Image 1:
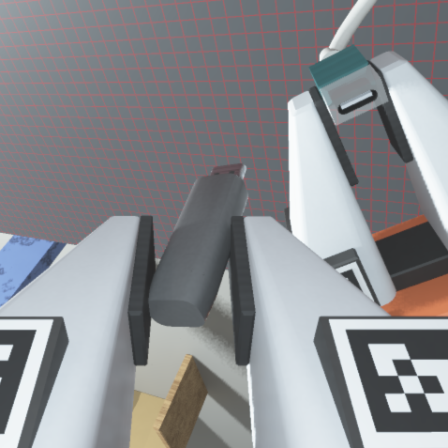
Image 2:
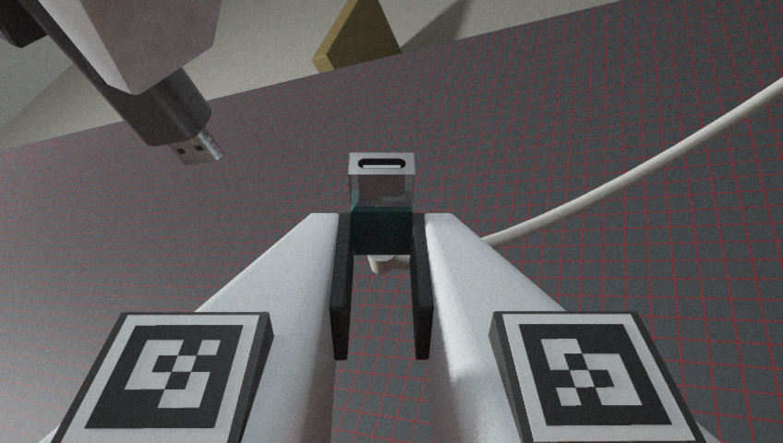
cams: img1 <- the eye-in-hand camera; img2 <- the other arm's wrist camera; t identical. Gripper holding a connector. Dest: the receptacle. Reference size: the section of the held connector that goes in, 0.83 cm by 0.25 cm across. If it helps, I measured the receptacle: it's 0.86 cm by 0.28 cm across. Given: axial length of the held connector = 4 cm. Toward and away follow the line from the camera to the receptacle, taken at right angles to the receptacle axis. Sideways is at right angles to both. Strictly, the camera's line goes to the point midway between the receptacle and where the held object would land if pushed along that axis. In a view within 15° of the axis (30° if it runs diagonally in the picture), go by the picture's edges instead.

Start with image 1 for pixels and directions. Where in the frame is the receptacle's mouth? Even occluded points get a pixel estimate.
(357, 102)
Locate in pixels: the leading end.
(229, 168)
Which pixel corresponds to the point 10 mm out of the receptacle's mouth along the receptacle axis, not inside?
(370, 122)
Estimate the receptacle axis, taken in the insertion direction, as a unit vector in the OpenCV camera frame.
[0.01, -0.59, 0.80]
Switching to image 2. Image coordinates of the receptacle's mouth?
(381, 163)
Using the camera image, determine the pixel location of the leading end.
(204, 159)
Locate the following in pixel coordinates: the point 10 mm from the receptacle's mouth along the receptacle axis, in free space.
(381, 116)
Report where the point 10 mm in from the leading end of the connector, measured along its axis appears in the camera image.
(168, 113)
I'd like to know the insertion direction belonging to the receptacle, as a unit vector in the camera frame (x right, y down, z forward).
[-0.01, 0.68, 0.73]
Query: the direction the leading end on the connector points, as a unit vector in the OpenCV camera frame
[0.30, 0.64, 0.71]
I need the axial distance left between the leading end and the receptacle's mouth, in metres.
0.0014 m
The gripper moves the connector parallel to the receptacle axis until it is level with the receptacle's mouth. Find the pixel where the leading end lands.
(206, 165)
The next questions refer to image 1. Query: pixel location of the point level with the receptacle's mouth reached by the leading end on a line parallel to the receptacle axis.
(229, 165)
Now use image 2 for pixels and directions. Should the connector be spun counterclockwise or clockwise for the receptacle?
Counterclockwise
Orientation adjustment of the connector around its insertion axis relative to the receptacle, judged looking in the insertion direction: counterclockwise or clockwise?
counterclockwise
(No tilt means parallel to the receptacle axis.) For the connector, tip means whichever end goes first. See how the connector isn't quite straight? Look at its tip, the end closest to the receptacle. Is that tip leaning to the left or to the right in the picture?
Right
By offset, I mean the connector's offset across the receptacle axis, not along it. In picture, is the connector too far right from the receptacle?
No
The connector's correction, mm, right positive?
30.0 mm
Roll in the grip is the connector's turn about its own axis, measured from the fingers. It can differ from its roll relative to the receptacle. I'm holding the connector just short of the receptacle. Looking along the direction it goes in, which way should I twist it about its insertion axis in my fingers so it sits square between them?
Clockwise
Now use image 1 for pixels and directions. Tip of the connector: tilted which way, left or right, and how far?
18° to the right
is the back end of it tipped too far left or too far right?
left
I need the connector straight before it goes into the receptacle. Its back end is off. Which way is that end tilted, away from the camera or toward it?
Away from the camera.
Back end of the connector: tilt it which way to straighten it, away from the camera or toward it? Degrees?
Toward the camera, 3°
